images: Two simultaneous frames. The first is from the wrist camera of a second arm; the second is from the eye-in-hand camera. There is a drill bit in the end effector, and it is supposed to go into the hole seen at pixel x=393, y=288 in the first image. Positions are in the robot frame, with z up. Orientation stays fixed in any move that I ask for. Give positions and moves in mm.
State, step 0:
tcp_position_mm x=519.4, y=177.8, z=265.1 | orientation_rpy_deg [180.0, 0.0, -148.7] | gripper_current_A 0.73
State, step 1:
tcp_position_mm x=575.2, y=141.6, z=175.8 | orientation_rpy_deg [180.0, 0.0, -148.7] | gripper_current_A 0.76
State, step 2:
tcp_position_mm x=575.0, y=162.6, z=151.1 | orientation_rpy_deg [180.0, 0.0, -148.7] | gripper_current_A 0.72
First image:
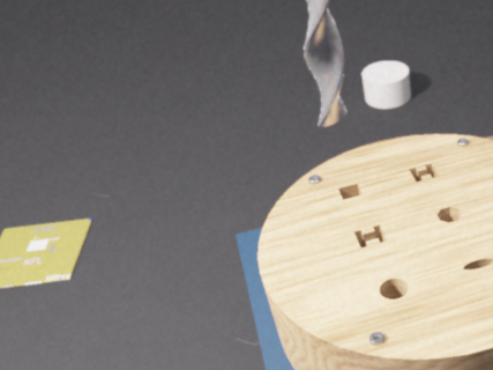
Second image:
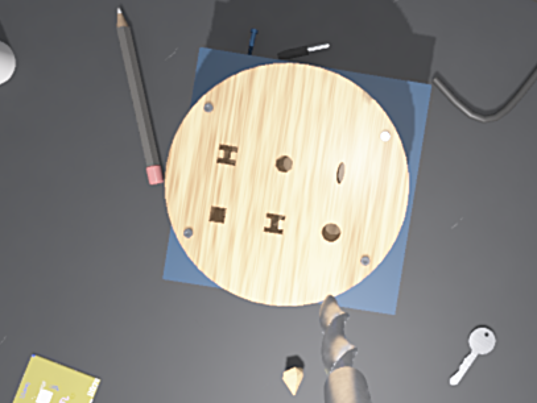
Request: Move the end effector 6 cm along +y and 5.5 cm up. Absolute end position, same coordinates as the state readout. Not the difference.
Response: x=575.0, y=222.6, z=206.1
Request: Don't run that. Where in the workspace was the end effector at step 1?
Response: x=575.2, y=141.6, z=175.8
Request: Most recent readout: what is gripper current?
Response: 0.72 A
